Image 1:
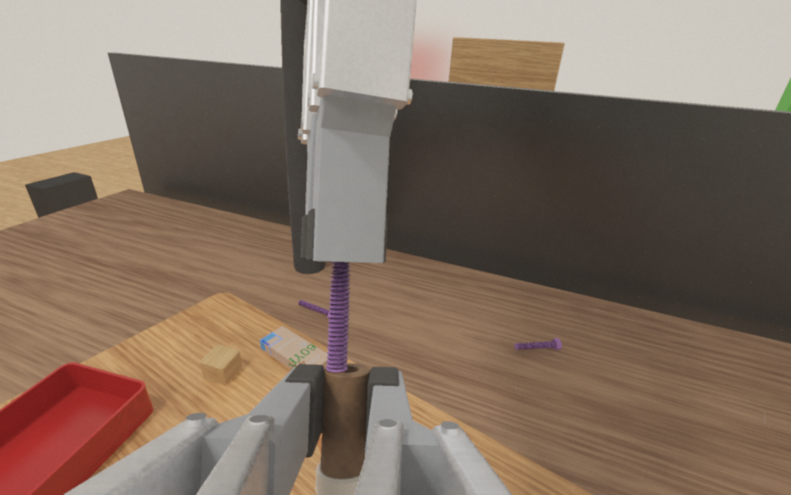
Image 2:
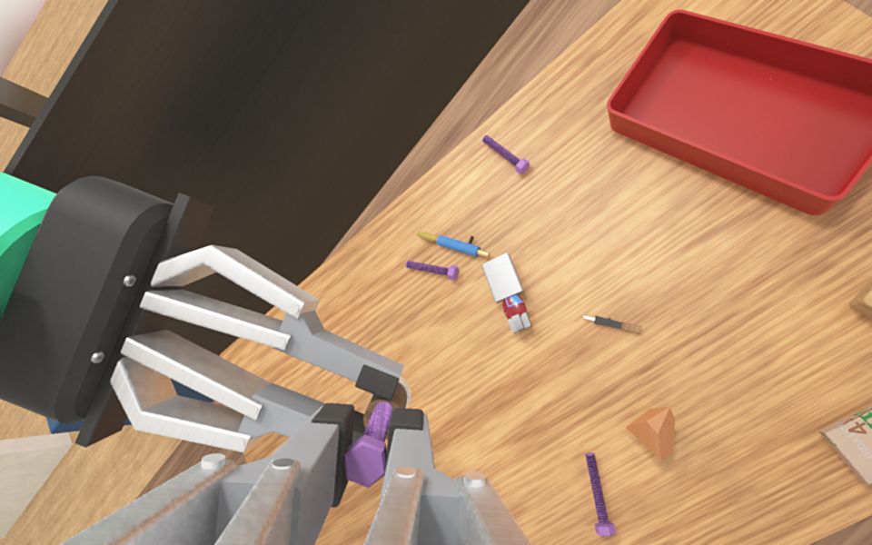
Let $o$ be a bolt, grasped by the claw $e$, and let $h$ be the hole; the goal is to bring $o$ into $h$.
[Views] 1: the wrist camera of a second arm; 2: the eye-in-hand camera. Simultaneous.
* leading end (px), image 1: (336, 369)
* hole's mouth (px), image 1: (347, 369)
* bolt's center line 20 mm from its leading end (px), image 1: (339, 315)
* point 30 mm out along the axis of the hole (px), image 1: (350, 289)
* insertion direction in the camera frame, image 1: [-0.04, 1.00, -0.02]
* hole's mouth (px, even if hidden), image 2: (383, 419)
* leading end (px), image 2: (383, 410)
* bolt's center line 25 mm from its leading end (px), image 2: (376, 430)
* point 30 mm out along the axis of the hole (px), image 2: (374, 446)
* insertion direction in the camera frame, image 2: [-0.02, 0.02, 1.00]
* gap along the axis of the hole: 0.1 mm
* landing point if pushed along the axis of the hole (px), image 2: (383, 410)
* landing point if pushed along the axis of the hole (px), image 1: (336, 370)
